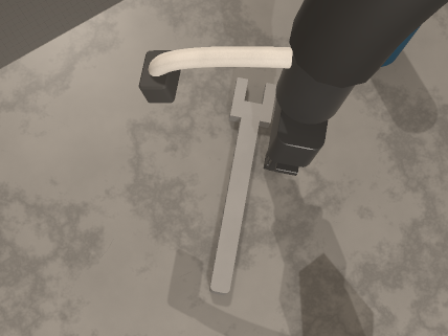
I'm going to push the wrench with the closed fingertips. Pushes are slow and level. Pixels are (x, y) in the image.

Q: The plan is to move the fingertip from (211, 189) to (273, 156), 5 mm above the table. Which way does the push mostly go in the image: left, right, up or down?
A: right

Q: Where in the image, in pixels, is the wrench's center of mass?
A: (239, 175)

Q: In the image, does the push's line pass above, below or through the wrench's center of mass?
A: Through it

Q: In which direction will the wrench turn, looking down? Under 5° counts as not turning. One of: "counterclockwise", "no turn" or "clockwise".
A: no turn
